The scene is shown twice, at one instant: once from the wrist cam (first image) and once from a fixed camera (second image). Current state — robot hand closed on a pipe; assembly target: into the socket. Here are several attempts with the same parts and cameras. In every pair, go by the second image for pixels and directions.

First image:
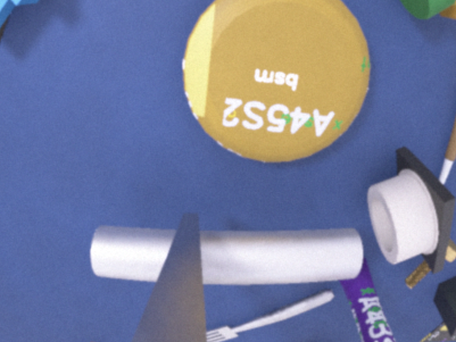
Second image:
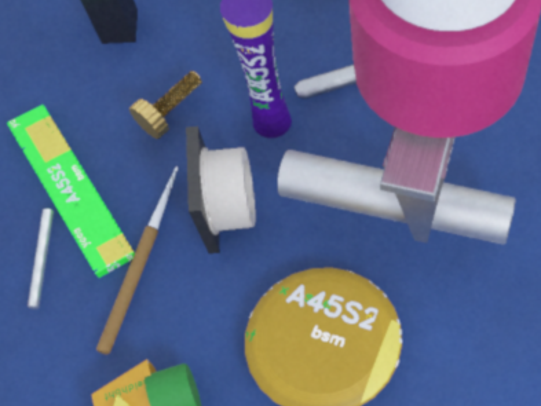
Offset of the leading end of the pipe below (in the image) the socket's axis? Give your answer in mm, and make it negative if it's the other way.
-6

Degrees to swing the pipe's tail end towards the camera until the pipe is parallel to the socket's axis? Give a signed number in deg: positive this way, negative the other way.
-12

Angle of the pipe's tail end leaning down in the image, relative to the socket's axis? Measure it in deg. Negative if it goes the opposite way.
17

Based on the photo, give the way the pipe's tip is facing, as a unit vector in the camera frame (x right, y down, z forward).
[-0.97, -0.22, 0.08]

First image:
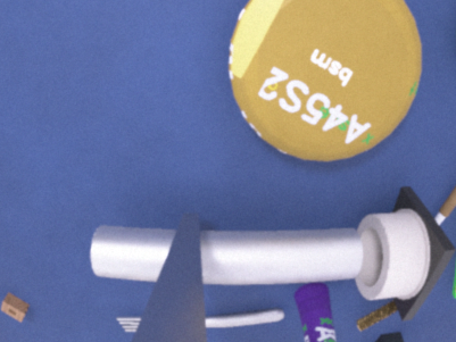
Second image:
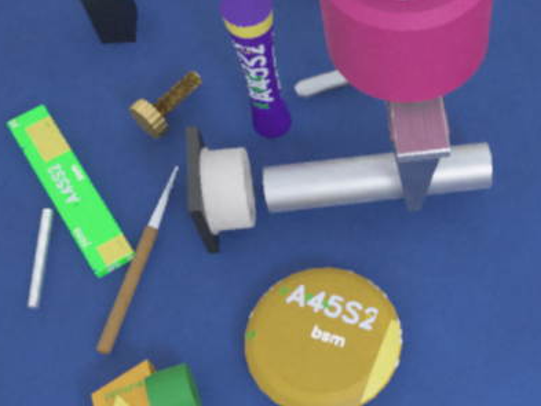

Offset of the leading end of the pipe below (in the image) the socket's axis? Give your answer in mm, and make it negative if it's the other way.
2

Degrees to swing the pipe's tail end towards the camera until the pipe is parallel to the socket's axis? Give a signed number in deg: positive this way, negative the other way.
-2

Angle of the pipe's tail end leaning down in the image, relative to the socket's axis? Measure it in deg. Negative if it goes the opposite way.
-1

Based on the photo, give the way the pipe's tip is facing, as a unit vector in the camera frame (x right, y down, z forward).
[-0.99, 0.12, -0.02]

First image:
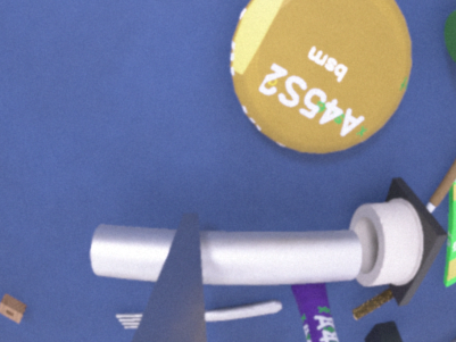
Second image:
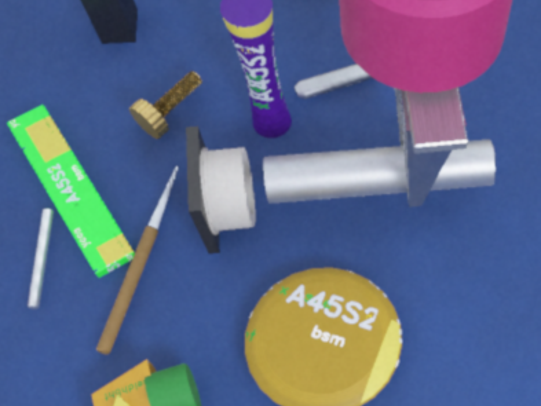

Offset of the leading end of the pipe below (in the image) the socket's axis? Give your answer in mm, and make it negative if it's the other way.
-3

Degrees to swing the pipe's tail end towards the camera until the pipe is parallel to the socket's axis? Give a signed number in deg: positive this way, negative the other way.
-1

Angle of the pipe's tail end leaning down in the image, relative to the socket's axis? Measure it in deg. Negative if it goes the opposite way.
1

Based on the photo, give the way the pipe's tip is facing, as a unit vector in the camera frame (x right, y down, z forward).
[-0.99, 0.09, -0.06]
